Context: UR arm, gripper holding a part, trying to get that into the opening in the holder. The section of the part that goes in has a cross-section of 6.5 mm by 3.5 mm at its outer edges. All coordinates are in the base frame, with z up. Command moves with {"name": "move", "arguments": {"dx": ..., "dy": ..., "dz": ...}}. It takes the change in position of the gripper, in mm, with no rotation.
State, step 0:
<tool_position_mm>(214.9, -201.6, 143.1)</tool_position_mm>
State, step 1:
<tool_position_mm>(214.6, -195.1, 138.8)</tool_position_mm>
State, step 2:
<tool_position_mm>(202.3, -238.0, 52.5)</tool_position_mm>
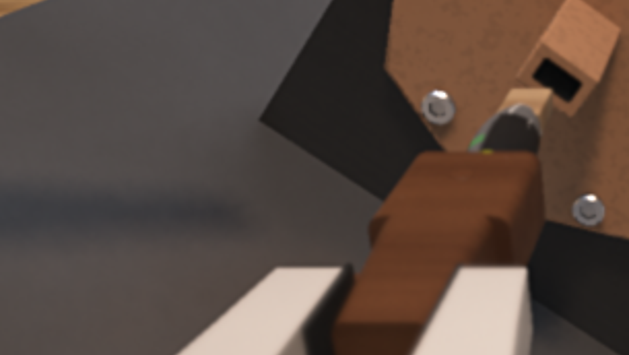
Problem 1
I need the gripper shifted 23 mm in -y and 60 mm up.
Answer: {"name": "move", "arguments": {"dx": 0.0, "dy": -23.0, "dz": 60.0}}

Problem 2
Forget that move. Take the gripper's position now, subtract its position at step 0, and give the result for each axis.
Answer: (-12.6, -36.4, -90.6)
